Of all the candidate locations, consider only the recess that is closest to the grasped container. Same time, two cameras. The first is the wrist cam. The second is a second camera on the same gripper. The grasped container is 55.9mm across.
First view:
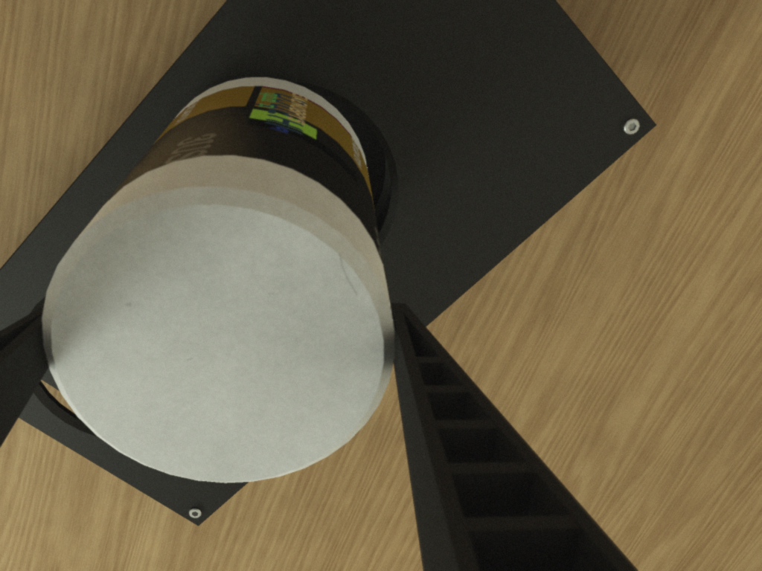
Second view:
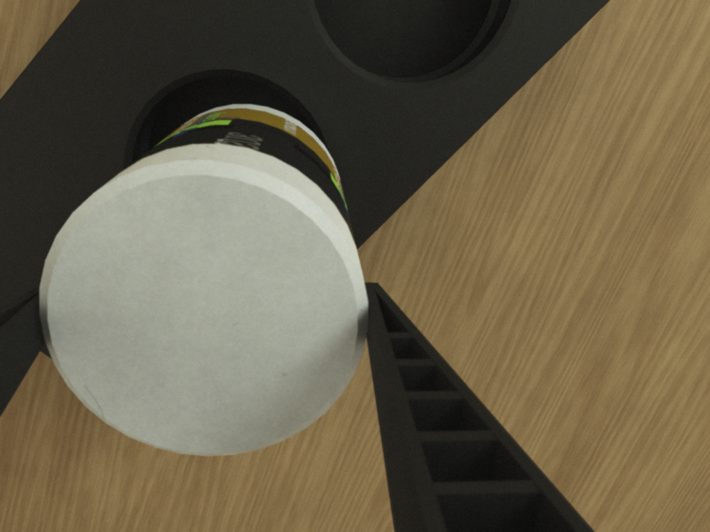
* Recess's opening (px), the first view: (289, 192)
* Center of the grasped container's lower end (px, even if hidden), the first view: (265, 181)
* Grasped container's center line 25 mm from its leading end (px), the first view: (257, 214)
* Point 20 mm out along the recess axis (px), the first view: (286, 218)
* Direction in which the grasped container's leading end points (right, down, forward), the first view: [-0.07, -0.45, 0.89]
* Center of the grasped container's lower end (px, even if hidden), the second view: (248, 199)
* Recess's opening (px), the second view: (229, 176)
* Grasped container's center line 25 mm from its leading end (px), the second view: (240, 222)
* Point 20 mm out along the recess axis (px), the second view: (221, 191)
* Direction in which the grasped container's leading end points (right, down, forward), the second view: [-0.07, -0.34, 0.94]
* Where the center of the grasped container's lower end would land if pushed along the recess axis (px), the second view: (249, 194)
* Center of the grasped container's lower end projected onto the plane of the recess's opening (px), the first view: (267, 173)
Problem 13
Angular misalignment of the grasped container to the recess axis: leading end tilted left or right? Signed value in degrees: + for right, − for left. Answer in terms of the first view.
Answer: 0
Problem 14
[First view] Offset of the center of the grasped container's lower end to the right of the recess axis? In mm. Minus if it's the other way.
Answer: -7.2
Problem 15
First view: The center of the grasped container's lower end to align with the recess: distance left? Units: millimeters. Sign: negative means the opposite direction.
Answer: -7.2
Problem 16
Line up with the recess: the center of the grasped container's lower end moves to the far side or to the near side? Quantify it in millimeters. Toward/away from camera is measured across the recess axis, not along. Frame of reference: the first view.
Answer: 4.2 mm to the far side
